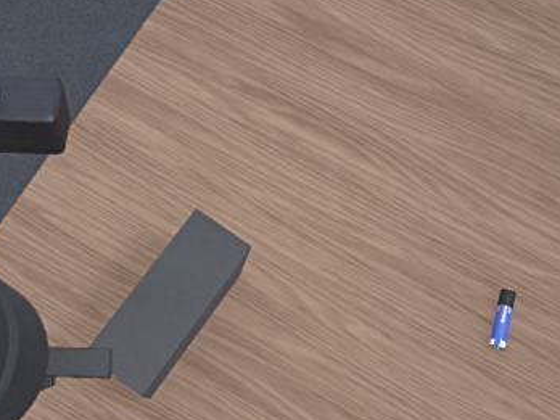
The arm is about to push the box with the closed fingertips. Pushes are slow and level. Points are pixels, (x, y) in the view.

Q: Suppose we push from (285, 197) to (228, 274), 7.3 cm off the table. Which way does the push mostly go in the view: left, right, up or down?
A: down

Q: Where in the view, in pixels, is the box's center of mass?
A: (171, 309)

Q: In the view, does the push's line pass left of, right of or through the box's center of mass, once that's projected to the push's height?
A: Right of it

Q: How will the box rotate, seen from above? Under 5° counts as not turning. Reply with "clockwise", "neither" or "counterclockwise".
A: clockwise
